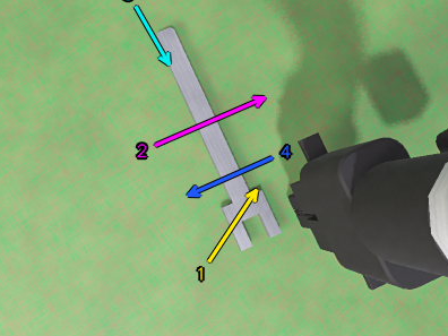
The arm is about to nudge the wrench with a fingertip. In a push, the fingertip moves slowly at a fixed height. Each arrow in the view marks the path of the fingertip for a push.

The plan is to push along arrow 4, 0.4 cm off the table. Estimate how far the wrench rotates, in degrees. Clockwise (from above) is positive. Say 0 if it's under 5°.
29
